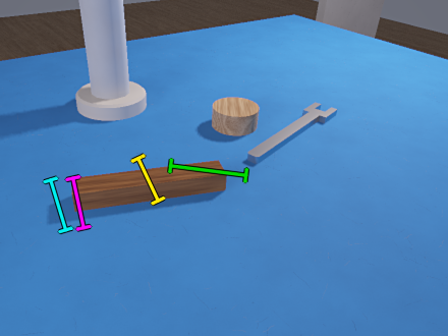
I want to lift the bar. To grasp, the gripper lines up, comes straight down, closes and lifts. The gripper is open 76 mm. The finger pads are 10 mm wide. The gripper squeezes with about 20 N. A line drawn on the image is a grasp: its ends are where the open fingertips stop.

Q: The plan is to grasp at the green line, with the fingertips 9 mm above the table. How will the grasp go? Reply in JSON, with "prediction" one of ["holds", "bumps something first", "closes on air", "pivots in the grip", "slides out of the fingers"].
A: {"prediction": "slides out of the fingers"}
